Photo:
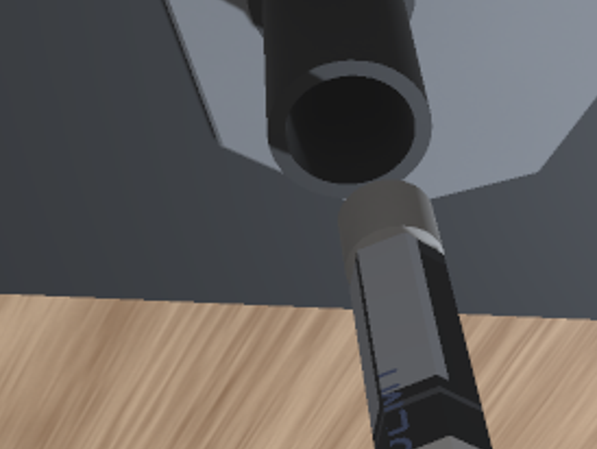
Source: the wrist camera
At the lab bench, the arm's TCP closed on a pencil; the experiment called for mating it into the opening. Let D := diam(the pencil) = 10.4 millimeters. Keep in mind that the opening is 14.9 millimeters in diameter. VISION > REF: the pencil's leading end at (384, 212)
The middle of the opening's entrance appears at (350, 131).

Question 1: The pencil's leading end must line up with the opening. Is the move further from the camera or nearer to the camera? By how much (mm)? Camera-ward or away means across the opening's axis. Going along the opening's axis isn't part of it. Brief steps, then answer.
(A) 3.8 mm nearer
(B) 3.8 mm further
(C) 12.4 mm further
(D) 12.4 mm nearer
Leading end at (384, 212), opening at (350, 131)
Gap along the axis ≈ 11.5 mm
Pushed straight in, it lands at (375, 155)
Its miss has a component of 27.0 px further from the camera
Scale that way ≈ 7.18 px/mm
Offset = 27.0 / 7.18 = 3.8 mm
Answer: A

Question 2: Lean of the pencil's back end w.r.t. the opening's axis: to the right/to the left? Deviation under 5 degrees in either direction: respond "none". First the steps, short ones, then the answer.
Leading end at (384, 212)
30 mm back along its center line: (424, 410)
If it were straight, that would be at (415, 404)
The difference has a component of 8.8 px to the right
At about 11.07 px/mm, that's 8.8 / 11.07 = 0.8 mm
Its back end leans asin(0.8 / 30) = 2° that way, so its leading end points to the left
Answer: none

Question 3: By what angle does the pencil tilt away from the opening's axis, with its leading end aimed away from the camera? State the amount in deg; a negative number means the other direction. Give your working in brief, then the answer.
If it were straight, the pencil would be seen about 36° from end-on
It's seen about 38° from end-on
Its back end leans 38 - 36 = 2° further from the camera, so its leading end points nearer to the camera
Answer: -2

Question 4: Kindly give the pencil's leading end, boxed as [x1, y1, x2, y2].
[346, 181, 422, 241]

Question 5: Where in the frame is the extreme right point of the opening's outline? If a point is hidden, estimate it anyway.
(415, 122)

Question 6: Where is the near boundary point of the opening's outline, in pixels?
(342, 76)

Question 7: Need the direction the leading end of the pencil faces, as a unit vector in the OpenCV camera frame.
[-0.25, -0.56, 0.79]

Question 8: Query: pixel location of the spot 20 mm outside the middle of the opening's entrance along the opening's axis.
(364, 235)

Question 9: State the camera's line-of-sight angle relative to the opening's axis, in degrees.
33 degrees

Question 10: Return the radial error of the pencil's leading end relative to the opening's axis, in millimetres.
4.5 mm
